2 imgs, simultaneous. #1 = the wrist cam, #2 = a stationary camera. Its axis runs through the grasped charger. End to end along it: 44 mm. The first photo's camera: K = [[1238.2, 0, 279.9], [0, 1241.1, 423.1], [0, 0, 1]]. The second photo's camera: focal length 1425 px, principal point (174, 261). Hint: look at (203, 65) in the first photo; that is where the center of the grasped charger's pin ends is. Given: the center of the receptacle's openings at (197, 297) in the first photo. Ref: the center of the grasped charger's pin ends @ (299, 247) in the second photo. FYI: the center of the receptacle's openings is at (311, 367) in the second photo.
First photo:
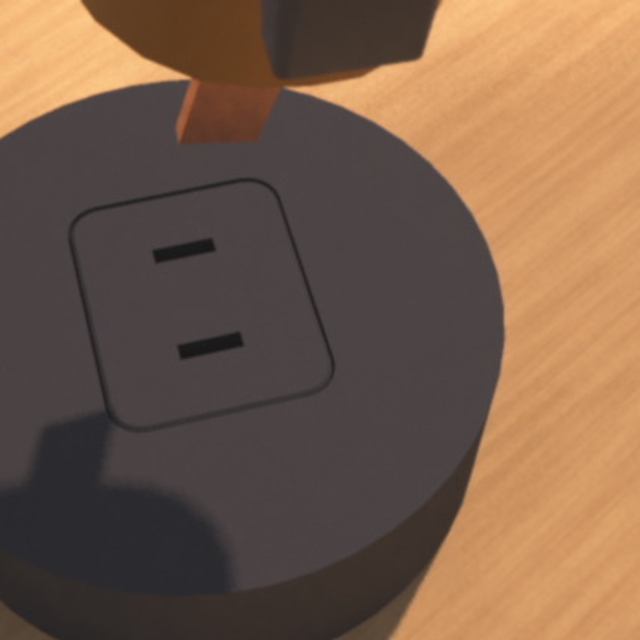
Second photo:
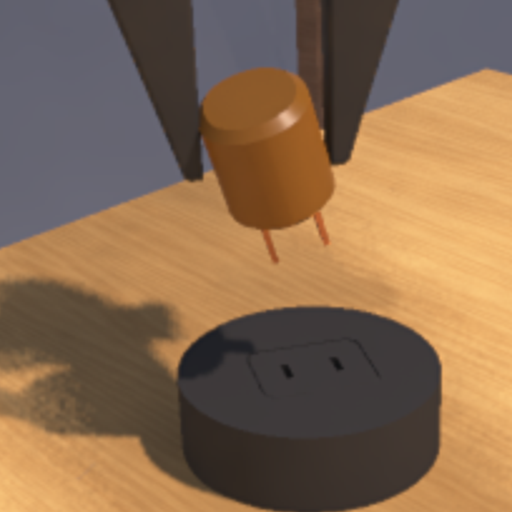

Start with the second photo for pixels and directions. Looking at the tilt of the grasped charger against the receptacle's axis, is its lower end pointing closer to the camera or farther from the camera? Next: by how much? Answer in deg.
farther, 14°
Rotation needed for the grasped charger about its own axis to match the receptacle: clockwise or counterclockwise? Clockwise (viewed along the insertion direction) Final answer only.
counterclockwise
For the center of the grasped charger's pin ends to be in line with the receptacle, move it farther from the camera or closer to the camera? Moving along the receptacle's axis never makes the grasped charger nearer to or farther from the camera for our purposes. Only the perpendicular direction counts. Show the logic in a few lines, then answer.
The second photo: lower end at (299, 247), receptacle at (311, 367)
The first photo: lower end at (203, 65), receptacle at (197, 297)
Let g be the gap along the axis, d the offset away from the second photo's camera, and s the offset to the right in the second photo
s ≈ -2.2 mm
In the second photo it looks 28.5 mm out along the axis: 0.87 g + 0.5 d = 28.5
In the first photo it looks 2.3 mm across the axis (right is positive): -0.99 d + 0.11 s = 2.3
Solving: g = 34.2 mm, d = -2.6 mm
=> farther
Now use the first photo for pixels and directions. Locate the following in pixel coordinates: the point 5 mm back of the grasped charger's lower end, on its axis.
(215, 30)
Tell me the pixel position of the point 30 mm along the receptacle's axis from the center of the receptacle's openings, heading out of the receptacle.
(176, 86)
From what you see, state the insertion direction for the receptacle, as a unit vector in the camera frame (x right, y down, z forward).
[0.00, 0.50, 0.86]
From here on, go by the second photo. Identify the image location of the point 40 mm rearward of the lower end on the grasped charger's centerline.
(253, 112)
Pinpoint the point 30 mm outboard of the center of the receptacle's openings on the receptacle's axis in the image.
(308, 259)
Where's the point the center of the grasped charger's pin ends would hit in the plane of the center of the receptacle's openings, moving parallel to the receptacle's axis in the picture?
(303, 372)
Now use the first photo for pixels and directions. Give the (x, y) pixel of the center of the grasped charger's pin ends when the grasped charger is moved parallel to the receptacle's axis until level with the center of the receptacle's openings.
(220, 314)
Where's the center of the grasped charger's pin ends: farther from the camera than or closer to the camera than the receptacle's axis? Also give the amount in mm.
closer, 2.4 mm
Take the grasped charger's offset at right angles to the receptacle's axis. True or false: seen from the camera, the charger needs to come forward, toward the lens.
False
